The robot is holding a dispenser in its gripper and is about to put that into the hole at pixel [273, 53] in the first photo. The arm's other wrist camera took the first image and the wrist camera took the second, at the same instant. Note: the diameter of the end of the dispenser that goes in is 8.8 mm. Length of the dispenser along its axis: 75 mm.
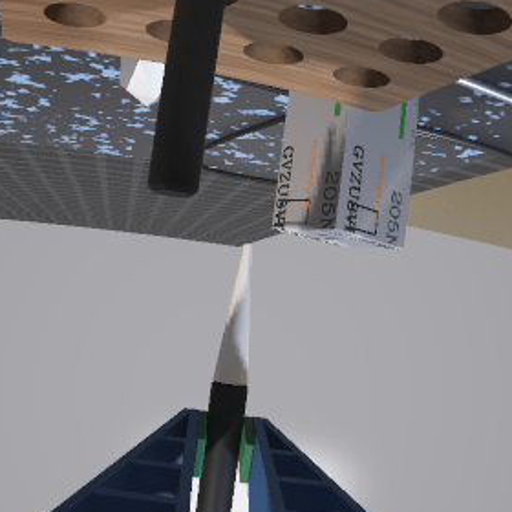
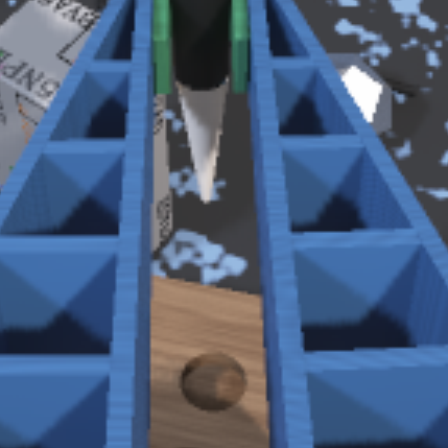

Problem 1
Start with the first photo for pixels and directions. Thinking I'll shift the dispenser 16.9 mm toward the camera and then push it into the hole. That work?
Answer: Not yet. Swing the dispenser's tail end 2 degrees toward the camera, pivoting on its tip. Then make that move, and slide it straight in.
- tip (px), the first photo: (247, 244)
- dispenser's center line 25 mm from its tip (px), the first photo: (235, 344)
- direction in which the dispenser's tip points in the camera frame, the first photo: [0.12, -0.98, -0.17]
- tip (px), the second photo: (205, 198)
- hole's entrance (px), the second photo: (213, 381)
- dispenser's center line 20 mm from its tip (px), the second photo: (203, 128)
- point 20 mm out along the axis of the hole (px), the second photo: (212, 338)
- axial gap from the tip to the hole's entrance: 43.9 mm
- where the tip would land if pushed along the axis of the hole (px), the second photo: (208, 311)
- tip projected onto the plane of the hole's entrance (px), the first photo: (269, 77)
